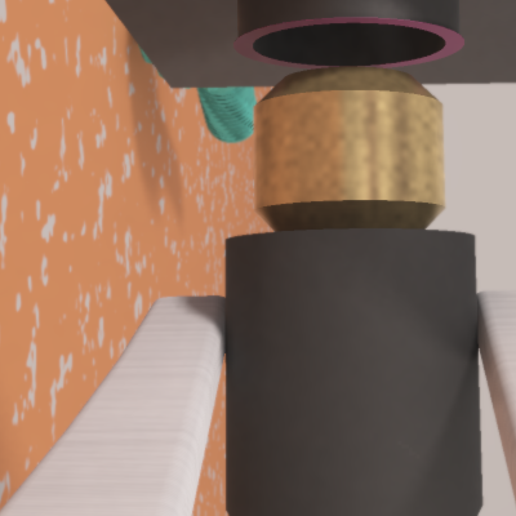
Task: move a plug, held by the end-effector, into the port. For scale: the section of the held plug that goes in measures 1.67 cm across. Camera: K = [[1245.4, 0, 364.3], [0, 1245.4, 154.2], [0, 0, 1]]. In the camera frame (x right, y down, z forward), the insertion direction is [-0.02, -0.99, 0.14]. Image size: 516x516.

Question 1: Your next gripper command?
It's lined up and straight, so guide it straight in.
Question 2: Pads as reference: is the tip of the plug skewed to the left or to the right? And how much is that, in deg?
0.0°
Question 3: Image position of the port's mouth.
(349, 45)
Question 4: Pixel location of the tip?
(347, 80)
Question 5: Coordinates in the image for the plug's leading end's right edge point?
(413, 79)
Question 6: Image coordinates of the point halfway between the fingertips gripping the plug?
(351, 311)
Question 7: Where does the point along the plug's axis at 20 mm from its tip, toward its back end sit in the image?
(351, 308)
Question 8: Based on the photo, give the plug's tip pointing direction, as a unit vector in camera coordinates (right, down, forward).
[-0.02, -0.99, 0.14]
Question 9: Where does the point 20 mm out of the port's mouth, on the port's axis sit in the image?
(352, 272)
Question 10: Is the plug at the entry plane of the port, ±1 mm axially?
No
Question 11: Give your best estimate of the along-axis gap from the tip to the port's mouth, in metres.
0.003
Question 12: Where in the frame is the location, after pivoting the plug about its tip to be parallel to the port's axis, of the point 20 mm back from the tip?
(351, 308)
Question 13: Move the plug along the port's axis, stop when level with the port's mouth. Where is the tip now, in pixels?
(347, 45)
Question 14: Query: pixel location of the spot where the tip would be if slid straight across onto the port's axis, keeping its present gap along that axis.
(349, 80)
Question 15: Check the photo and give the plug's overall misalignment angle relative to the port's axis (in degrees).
0.2
